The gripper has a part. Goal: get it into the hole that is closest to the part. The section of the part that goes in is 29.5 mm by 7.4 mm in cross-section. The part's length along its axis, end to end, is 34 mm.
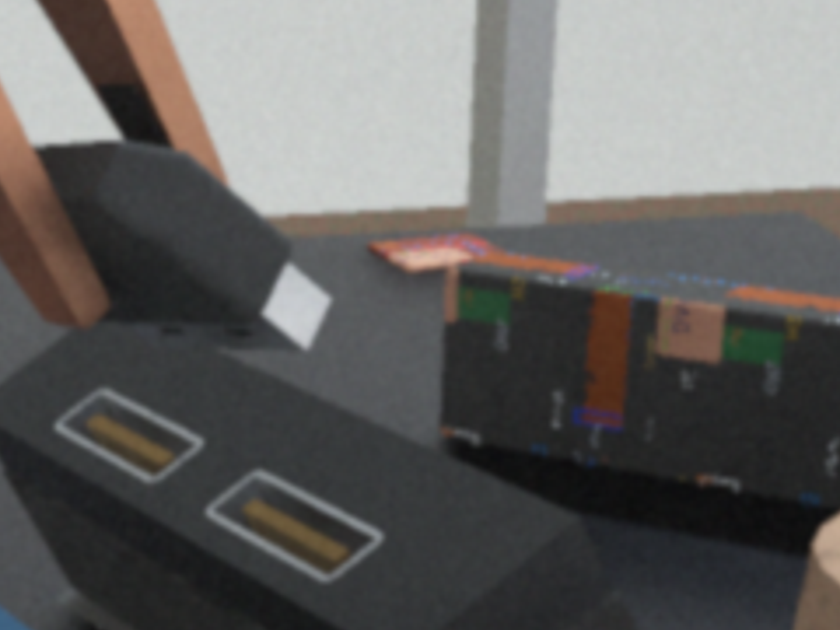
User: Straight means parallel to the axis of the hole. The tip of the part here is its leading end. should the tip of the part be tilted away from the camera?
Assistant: no

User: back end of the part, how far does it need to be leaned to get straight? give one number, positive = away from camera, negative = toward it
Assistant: +9°

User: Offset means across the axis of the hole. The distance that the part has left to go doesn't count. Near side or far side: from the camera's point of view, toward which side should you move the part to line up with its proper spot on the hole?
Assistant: Near side

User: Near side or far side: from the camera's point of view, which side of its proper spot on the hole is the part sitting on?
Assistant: Far side

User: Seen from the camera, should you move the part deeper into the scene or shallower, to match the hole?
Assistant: Shallower

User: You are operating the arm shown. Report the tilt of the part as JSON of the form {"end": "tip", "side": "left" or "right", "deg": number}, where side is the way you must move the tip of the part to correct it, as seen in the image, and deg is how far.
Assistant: {"end": "tip", "side": "left", "deg": 19}

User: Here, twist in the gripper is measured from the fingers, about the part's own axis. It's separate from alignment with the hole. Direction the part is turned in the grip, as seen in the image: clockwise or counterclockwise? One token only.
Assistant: counterclockwise

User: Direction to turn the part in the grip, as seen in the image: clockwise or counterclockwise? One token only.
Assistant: clockwise

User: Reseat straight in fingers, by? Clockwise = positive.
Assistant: +3°

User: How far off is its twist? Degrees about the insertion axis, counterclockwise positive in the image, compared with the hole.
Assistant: +15

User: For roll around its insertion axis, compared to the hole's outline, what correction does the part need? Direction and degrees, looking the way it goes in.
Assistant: Clockwise 15°

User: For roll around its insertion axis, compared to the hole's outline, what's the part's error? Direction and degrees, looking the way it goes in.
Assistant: Counterclockwise 15°

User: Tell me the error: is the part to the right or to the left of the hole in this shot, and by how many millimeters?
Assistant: To the right, 5.9 millimeters

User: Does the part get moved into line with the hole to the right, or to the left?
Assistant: left

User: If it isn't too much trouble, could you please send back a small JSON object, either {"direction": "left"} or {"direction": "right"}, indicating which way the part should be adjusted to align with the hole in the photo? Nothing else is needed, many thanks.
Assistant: {"direction": "left"}
